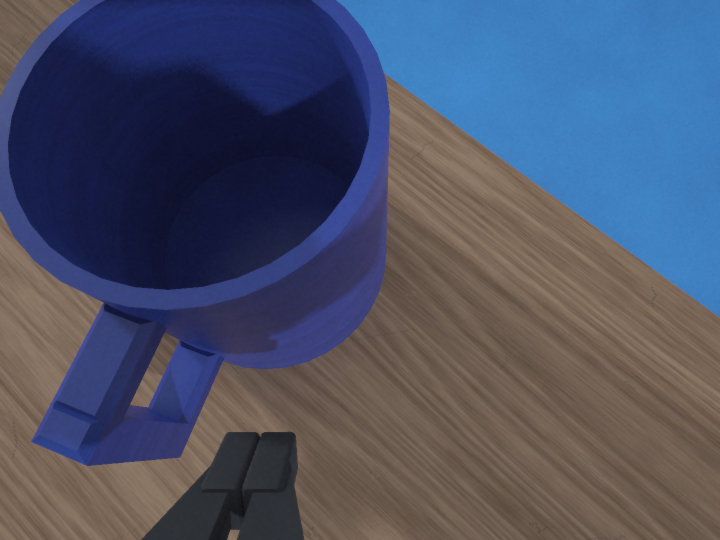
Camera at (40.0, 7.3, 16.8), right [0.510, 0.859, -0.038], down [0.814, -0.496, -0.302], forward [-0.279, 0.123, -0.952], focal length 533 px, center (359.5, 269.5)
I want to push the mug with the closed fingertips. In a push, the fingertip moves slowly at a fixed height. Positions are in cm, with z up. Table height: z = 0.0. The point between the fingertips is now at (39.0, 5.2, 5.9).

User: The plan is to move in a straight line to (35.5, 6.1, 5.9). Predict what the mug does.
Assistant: It slides along with almost no turn.

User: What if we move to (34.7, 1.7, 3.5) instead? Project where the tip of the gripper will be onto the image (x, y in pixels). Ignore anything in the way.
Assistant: (83, 367)

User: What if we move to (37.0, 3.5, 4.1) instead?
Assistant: (177, 413)

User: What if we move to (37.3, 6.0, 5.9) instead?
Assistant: (257, 355)

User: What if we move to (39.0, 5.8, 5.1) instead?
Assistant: (297, 433)

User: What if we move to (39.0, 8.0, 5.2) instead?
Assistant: (385, 379)
